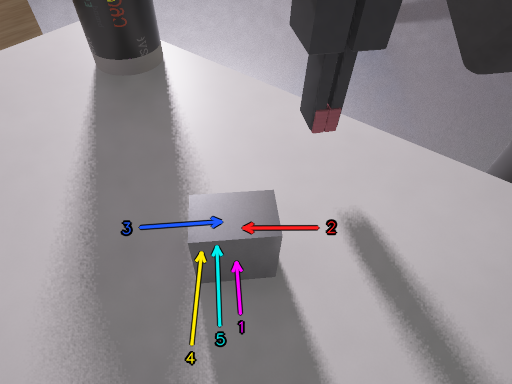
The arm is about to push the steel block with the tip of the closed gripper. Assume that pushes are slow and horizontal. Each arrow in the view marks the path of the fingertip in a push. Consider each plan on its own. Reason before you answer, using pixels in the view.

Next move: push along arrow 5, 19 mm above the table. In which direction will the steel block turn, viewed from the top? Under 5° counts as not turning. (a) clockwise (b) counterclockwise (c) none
Center of mass: (234, 238)
Path: (219, 325) to (217, 247)
Looking along the push, its line passes 9 mm left of the center of mass.
Pushing on the left turns it clockwise.
Answer: a

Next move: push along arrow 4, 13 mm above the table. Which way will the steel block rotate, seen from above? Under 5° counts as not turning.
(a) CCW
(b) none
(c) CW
Center of mass: (234, 238)
Path: (191, 344) to (201, 253)
Looking along the push, its line passes 17 mm left of the center of mass.
Pushing on the left turns it clockwise.
Answer: c
